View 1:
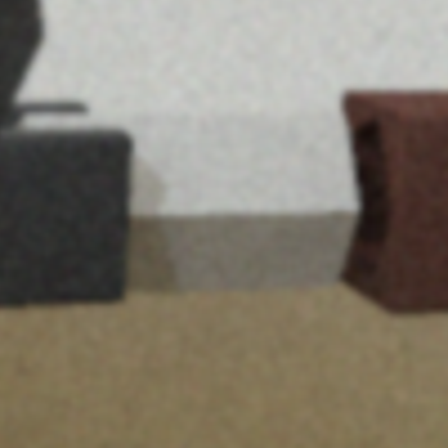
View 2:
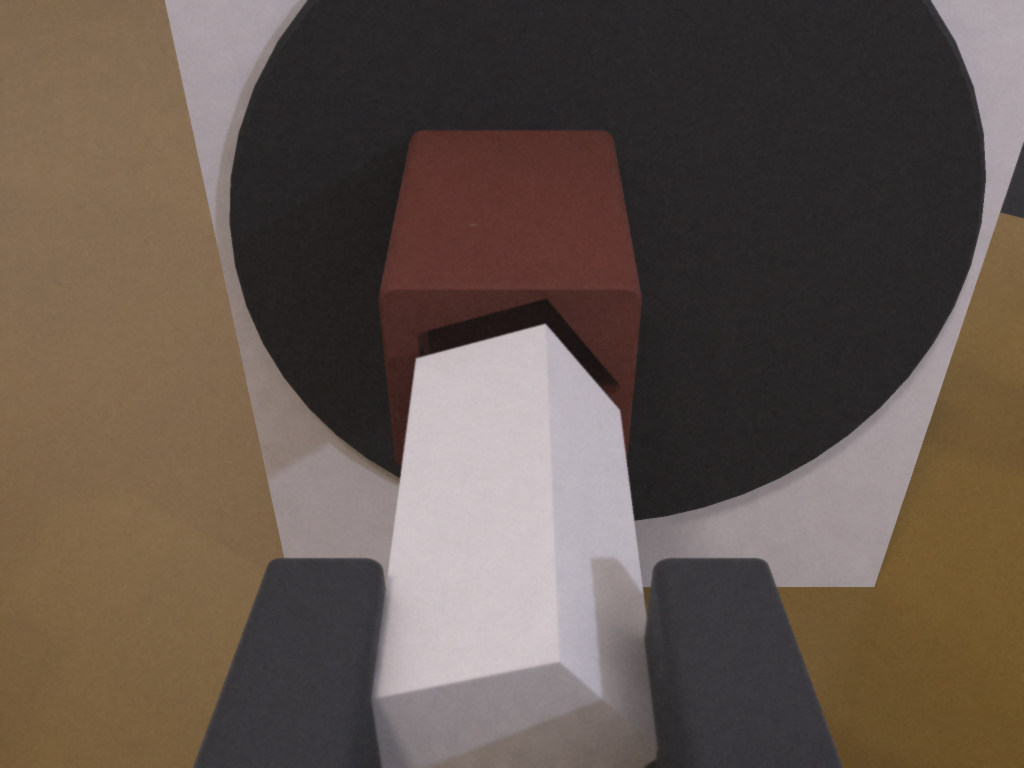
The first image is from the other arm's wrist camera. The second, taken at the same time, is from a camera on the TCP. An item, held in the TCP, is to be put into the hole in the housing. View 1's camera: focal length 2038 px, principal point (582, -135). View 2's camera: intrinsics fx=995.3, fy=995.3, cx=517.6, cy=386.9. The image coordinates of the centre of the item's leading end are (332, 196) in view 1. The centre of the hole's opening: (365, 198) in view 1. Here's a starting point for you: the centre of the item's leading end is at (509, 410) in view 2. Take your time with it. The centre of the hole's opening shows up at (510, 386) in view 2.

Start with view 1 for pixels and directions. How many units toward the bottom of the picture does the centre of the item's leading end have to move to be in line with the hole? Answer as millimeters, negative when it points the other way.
0.3
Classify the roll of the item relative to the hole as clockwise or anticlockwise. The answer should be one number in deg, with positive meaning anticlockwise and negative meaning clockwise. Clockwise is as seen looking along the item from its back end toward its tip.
0
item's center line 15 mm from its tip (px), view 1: (222, 198)
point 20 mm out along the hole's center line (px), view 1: (219, 200)
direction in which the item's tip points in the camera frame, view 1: [0.92, 0.05, 0.40]
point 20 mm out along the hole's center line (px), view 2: (509, 513)
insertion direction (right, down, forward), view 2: [0.00, -0.62, 0.78]
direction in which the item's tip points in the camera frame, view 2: [0.00, -0.62, 0.78]
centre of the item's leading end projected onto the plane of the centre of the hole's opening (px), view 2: (509, 384)
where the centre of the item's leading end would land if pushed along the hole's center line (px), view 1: (365, 196)
